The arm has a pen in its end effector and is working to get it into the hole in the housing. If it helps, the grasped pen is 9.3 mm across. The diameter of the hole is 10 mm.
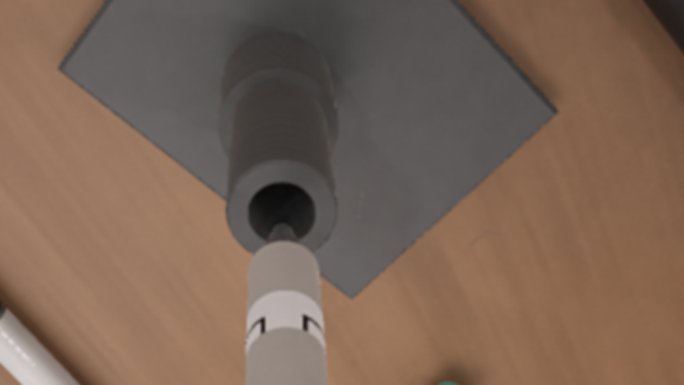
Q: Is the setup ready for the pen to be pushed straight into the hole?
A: Yes. It's lined up and straight, so slide it straight in.

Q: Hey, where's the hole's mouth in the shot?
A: (281,214)

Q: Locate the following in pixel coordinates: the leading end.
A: (282,220)

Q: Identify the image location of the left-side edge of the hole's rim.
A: (247,215)

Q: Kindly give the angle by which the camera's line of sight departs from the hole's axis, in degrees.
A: 28.2

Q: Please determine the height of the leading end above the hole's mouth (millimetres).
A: 1.8

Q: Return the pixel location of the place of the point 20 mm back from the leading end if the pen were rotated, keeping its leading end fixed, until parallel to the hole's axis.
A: (284,297)

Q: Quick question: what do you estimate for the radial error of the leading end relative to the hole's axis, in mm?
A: 0.0
